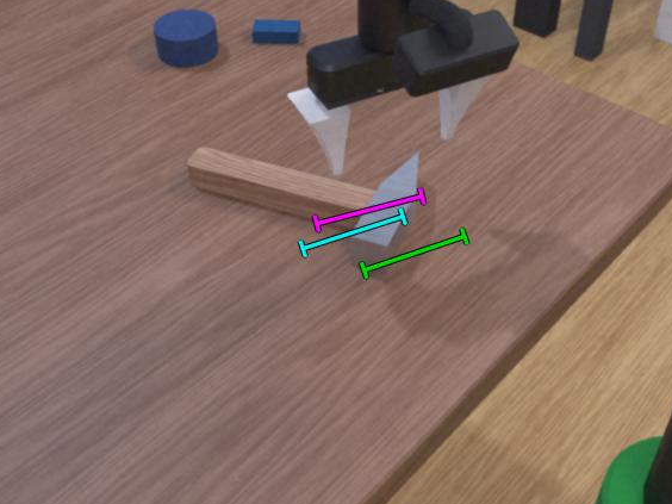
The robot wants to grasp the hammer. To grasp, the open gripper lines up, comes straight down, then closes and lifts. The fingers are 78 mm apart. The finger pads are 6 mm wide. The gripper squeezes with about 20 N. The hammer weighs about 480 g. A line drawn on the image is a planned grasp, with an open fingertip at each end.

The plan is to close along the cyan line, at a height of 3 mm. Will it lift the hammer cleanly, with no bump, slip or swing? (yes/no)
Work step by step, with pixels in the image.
Open fingertips: (302, 248) and (402, 216)
Way in: a finger hits the hammer at (402, 190).
Answer: no
